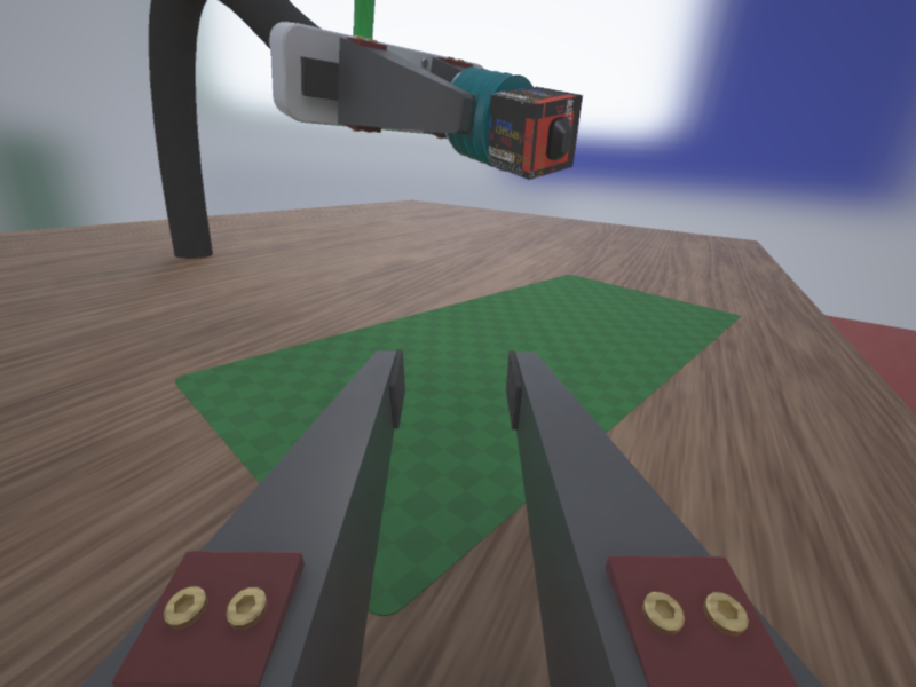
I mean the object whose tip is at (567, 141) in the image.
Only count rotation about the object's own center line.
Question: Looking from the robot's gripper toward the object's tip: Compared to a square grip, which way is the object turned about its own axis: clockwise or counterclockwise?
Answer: Clockwise

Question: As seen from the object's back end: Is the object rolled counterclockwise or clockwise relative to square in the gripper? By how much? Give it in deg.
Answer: Clockwise, 13.4°
